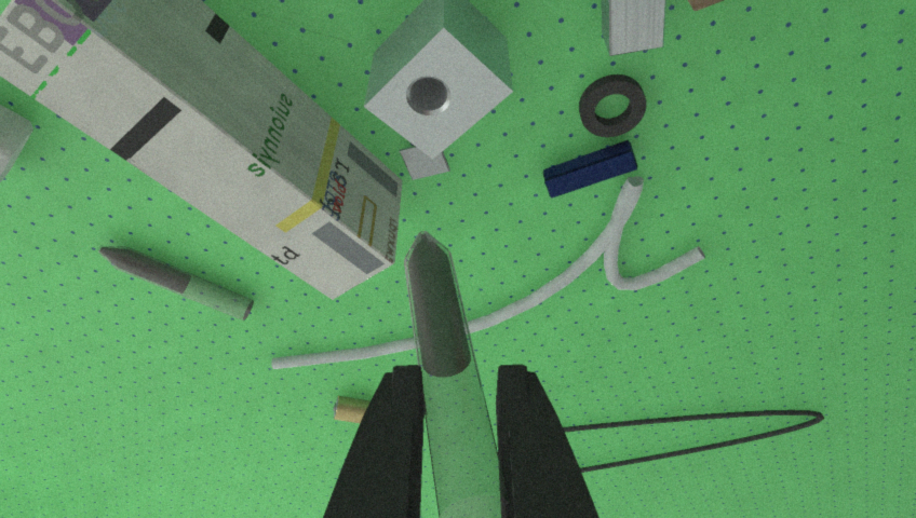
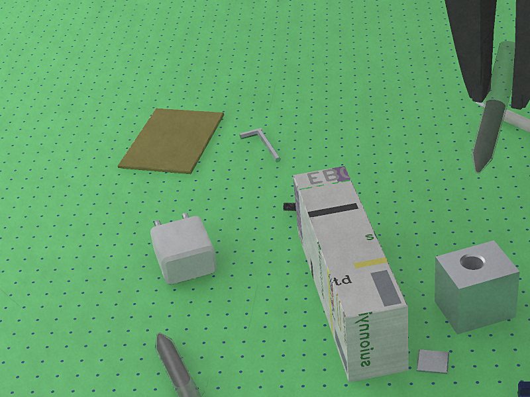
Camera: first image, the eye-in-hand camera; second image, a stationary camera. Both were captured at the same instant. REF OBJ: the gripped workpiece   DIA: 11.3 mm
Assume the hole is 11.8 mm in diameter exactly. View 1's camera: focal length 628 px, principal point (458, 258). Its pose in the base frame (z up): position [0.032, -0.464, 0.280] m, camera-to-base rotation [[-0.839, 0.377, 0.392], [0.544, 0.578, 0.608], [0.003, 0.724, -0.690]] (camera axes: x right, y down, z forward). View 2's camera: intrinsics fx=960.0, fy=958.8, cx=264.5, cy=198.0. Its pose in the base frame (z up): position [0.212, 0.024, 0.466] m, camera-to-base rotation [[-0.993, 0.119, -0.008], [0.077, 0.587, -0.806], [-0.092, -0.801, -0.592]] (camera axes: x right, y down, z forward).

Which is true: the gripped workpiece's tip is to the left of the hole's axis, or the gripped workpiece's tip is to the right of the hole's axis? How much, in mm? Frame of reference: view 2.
0.4 mm right

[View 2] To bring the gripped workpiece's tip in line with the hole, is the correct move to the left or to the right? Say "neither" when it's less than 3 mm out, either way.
neither

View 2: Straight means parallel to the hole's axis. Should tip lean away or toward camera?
away

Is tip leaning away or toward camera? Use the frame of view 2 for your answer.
toward

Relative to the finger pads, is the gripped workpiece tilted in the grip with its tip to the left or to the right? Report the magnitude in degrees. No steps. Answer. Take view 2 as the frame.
8.7 degrees left

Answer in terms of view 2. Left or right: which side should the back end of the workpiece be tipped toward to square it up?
Left

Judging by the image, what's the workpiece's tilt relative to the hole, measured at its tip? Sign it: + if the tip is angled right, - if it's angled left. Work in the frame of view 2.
-10.3°
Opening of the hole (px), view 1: (428, 96)
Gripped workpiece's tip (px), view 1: (423, 235)
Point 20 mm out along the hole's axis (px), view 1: (426, 134)
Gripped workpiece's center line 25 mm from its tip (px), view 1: (436, 305)
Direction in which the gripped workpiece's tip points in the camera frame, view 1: [-0.15, -0.63, 0.76]
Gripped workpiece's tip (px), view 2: (477, 172)
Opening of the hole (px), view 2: (472, 261)
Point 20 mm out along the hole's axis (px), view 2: (473, 233)
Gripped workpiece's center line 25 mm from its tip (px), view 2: (488, 131)
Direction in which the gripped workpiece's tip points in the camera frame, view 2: [-0.10, 0.82, 0.57]
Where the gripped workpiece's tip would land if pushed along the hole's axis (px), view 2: (473, 262)
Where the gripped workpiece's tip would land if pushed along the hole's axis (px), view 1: (430, 97)
